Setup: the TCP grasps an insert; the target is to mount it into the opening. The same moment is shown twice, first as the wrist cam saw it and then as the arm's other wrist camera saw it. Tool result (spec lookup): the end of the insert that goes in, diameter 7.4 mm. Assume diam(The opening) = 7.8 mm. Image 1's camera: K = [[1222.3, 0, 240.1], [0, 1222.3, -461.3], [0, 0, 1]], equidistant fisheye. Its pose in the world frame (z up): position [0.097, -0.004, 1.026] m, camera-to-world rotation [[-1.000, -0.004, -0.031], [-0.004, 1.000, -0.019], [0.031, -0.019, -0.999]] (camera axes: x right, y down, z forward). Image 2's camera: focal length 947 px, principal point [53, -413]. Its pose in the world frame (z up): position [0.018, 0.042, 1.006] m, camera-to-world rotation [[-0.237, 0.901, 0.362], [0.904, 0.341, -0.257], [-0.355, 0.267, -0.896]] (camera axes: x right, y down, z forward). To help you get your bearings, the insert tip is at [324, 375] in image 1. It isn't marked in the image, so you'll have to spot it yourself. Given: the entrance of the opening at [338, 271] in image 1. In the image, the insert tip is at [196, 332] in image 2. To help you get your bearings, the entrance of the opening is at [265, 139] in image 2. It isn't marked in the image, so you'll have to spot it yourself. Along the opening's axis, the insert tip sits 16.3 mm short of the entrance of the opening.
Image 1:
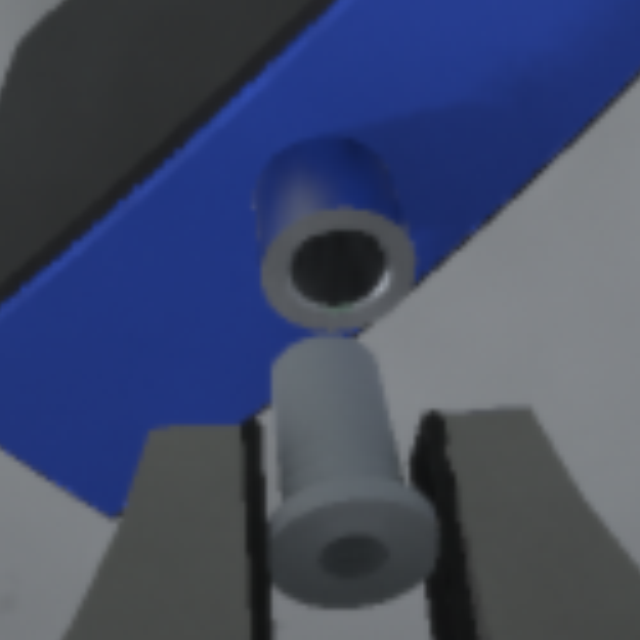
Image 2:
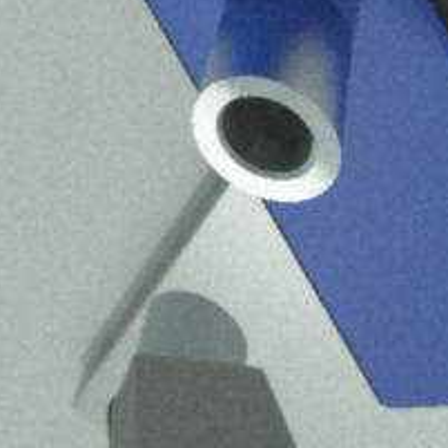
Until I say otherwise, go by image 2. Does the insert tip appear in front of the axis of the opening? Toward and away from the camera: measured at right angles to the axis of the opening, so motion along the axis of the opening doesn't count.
No
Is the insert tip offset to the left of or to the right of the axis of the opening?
Left
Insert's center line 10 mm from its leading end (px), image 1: [339, 467]
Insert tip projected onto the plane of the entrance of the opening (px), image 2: [237, 151]
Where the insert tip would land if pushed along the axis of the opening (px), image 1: [305, 256]
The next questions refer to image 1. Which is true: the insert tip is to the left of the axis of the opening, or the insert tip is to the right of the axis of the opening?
Left
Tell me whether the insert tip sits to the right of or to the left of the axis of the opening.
Left
